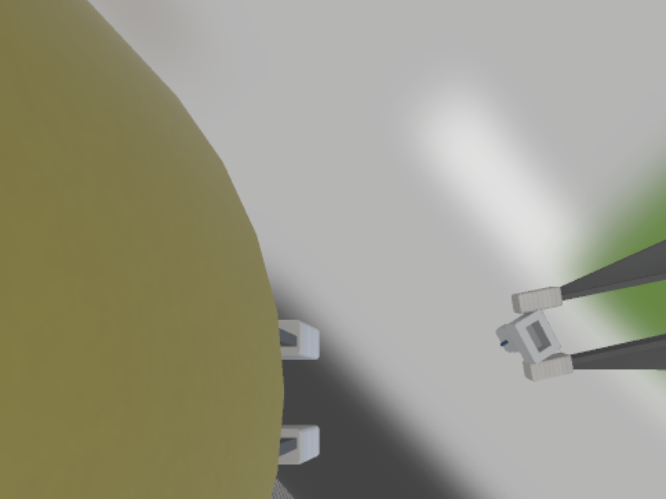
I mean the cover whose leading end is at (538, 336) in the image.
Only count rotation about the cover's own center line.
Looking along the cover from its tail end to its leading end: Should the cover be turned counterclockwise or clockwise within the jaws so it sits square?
Counterclockwise

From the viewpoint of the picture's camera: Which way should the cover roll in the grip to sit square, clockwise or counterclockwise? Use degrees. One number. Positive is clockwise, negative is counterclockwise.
18

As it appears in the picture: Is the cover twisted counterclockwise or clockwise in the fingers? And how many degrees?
Counterclockwise, 18°
